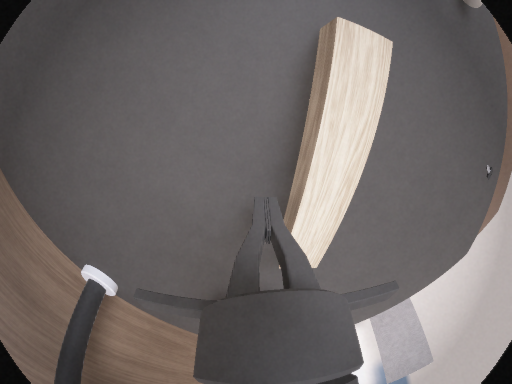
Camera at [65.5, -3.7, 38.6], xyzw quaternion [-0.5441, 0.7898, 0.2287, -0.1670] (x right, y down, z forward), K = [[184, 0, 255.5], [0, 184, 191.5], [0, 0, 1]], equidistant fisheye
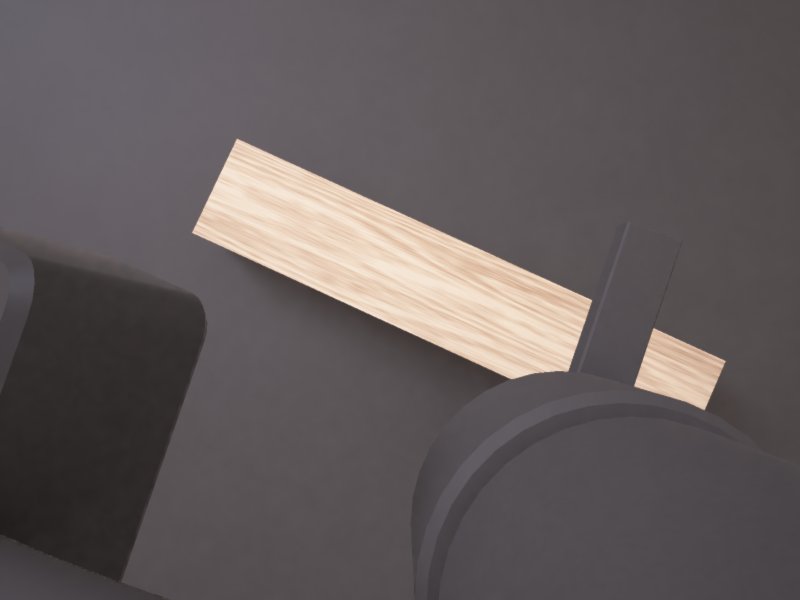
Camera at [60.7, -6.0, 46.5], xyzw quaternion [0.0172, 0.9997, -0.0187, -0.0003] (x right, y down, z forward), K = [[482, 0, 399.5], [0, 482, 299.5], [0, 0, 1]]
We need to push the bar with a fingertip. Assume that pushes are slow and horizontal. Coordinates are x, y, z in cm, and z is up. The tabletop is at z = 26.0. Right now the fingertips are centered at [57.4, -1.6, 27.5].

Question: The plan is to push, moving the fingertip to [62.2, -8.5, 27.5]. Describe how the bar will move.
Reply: It slides, and turns clockwise by about 10° (seen from above).
